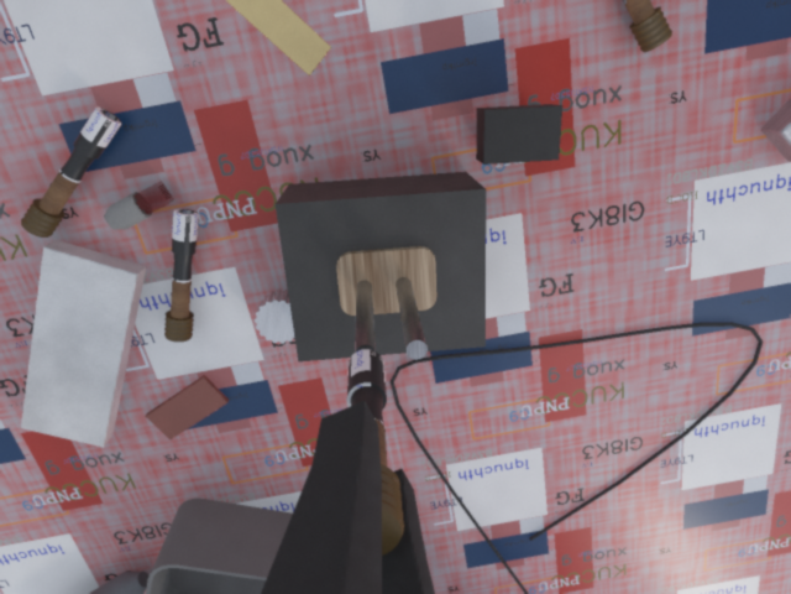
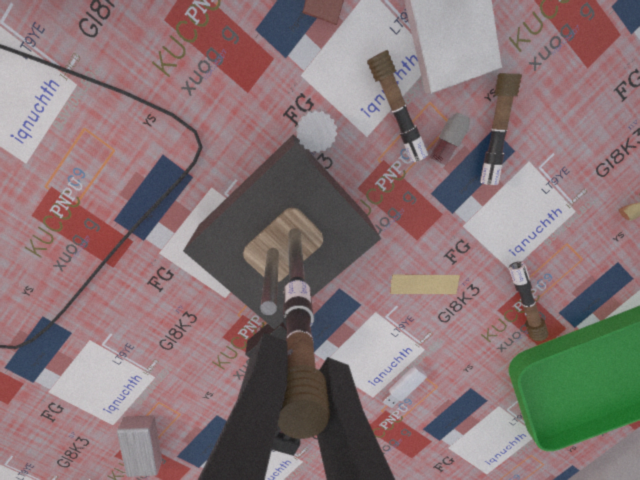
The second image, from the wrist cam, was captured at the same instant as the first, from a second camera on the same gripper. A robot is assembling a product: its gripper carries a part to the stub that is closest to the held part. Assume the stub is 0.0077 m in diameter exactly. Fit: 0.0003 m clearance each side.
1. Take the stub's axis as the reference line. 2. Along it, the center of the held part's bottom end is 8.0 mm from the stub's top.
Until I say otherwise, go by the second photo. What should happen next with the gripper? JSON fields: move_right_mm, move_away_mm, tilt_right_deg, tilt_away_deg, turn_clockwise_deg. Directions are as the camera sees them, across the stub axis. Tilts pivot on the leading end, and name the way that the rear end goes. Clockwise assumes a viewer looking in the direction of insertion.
{"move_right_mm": 0.2, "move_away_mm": -0.3, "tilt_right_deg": 0, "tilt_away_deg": 0, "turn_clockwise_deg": 0}
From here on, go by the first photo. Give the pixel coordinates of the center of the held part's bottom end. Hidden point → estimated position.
(366, 364)
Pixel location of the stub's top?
(365, 354)
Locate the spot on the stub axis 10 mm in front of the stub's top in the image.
(365, 367)
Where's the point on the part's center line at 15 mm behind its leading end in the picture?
(366, 387)
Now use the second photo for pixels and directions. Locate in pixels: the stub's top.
(297, 283)
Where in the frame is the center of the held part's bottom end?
(297, 292)
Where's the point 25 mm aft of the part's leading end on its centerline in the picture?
(298, 322)
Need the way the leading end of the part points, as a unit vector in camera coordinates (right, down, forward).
[-0.07, -0.36, 0.93]
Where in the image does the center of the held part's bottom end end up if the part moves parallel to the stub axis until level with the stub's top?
(296, 284)
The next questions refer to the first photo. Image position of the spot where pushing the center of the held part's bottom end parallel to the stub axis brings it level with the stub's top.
(366, 353)
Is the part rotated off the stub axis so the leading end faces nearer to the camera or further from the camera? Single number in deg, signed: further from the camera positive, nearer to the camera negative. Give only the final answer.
0.0
